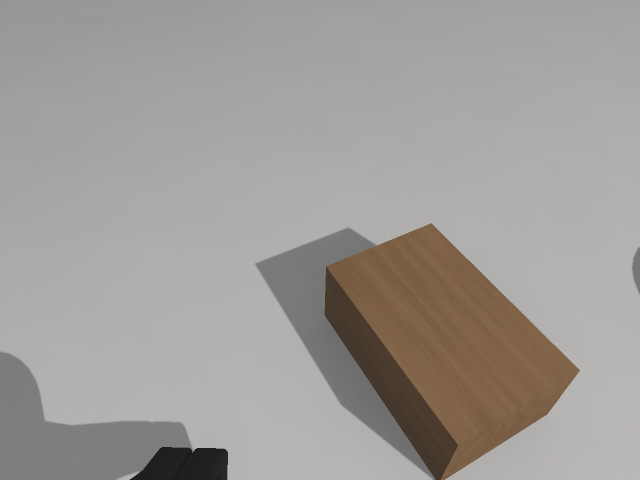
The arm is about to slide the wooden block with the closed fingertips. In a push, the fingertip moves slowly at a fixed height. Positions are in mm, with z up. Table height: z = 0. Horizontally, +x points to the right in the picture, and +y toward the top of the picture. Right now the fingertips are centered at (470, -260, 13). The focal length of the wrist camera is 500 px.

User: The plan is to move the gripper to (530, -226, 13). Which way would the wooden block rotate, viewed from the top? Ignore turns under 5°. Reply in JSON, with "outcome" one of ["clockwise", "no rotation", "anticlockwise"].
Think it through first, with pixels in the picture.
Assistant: The push goes from (193, 465) to (401, 354).
In the picture, it goes mostly right.
The center of mass is at (434, 339).
The push's line passes through the center of mass.
Pushing right, through the center of mass, slides it with almost no turn.
Answer: {"outcome": "no rotation"}
